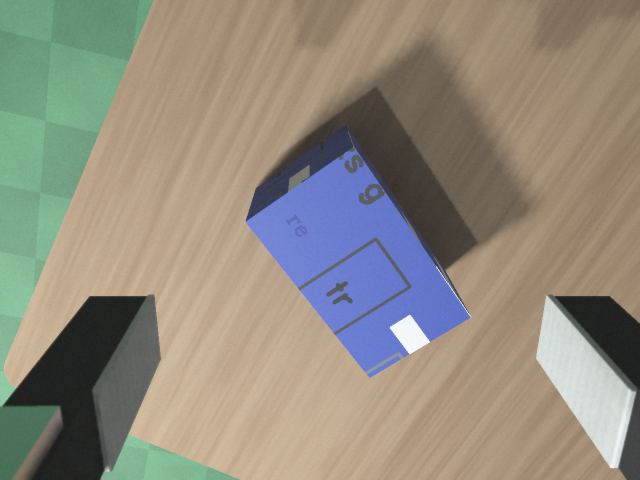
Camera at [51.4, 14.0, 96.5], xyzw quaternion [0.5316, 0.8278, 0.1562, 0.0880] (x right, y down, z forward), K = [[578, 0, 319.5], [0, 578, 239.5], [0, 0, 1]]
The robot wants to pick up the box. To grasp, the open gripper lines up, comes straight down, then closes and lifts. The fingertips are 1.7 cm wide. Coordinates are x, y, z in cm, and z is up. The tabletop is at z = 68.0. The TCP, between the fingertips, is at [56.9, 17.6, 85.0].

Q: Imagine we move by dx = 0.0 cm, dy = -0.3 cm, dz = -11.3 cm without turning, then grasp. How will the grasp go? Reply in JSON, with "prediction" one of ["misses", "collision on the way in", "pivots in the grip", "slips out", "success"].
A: {"prediction": "misses"}
